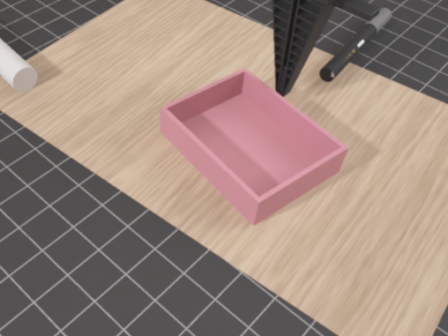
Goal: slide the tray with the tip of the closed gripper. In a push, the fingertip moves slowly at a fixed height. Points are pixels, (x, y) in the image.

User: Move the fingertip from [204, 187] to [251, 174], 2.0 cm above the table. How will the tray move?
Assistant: It slides, and turns counterclockwise by about 15° (seen from above).
